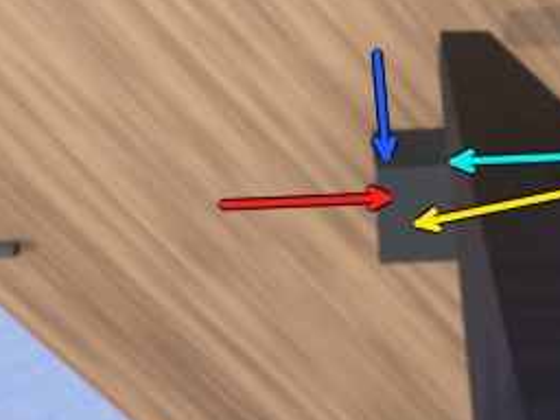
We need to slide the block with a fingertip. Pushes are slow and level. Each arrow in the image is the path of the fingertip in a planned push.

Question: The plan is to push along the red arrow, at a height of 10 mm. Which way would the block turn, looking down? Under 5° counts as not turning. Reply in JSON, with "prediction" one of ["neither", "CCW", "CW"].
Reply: {"prediction": "neither"}
